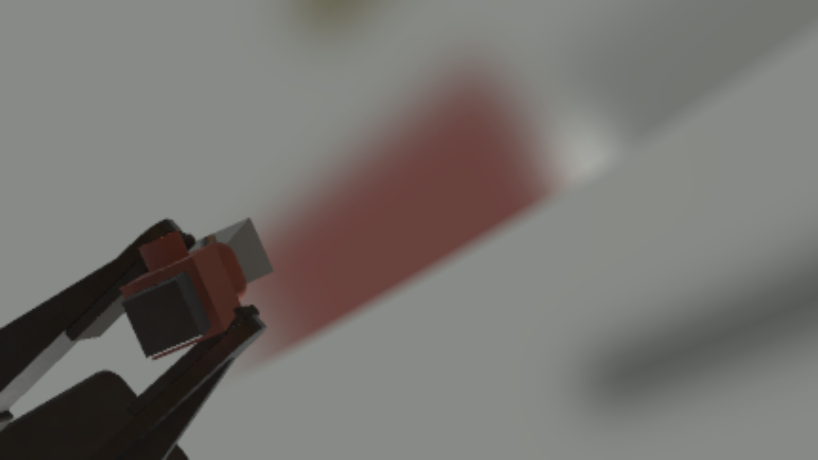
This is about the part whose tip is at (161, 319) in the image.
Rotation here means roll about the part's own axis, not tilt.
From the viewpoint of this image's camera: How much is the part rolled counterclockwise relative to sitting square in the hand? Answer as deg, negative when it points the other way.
-20

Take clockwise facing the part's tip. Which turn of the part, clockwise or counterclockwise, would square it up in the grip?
counterclockwise

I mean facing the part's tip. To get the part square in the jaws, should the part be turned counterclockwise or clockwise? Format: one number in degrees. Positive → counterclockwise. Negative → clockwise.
20
